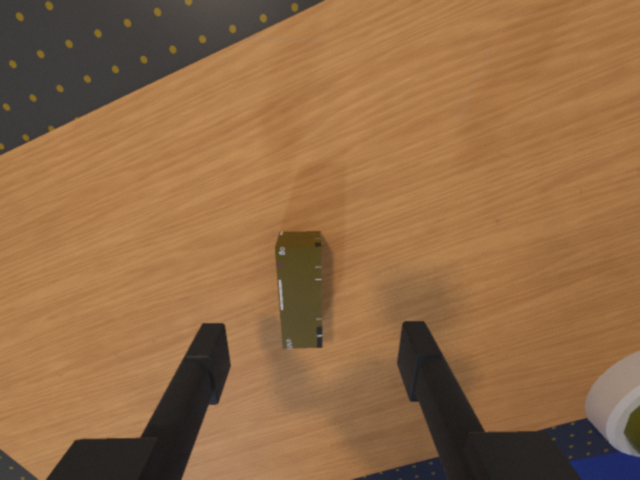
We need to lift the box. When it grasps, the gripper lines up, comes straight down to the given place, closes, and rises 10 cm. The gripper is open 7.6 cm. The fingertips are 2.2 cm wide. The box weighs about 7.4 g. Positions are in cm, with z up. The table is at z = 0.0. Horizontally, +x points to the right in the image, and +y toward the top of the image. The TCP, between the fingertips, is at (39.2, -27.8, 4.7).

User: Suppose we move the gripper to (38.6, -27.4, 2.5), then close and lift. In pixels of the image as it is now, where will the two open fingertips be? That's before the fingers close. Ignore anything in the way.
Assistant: (227, 306) and (376, 305)

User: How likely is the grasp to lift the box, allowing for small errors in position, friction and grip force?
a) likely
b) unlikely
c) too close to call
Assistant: b
